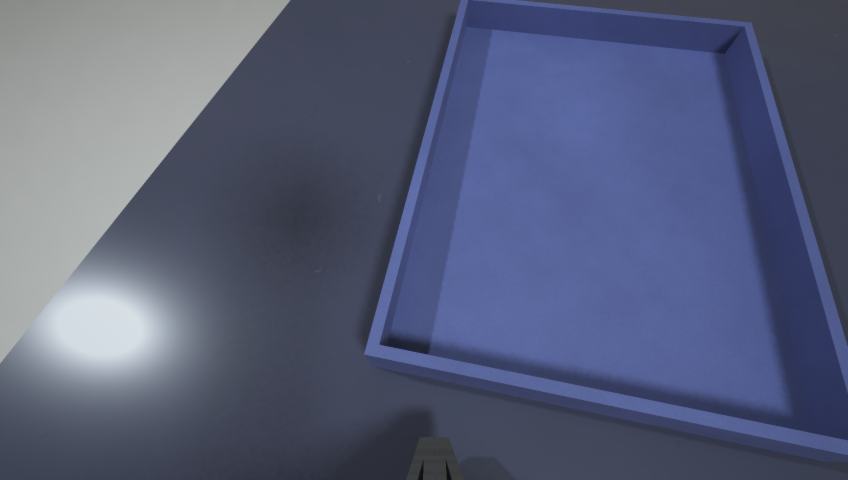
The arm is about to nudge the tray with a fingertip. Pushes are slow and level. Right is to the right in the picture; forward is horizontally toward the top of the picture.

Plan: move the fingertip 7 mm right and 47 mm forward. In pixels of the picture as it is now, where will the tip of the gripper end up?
[451, 296]

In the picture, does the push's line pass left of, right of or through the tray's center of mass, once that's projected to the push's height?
Left of it

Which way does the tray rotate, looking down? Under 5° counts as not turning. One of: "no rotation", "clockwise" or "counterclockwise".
clockwise

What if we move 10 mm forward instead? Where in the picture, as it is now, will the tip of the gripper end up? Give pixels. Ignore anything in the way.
[434, 406]

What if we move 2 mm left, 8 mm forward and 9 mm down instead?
[427, 417]
